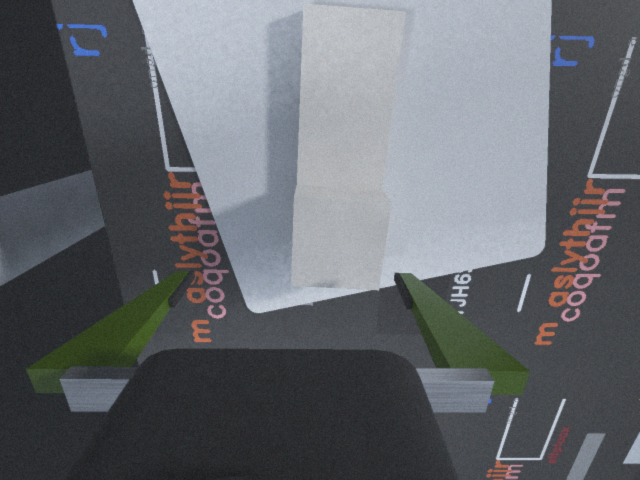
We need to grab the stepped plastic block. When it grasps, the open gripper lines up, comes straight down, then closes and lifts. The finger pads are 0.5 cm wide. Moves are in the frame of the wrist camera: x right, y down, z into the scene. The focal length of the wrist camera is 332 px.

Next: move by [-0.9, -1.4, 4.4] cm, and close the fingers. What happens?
A finger hits the stepped plastic block on the way in.

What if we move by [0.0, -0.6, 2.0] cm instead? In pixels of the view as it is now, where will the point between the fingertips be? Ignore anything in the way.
[297, 260]

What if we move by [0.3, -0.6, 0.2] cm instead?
[300, 262]

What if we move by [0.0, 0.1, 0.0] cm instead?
[294, 276]

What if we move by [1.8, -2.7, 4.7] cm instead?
[328, 226]

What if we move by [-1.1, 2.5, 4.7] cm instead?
[284, 304]

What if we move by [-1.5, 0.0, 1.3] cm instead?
[269, 272]

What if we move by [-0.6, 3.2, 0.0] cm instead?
[283, 336]
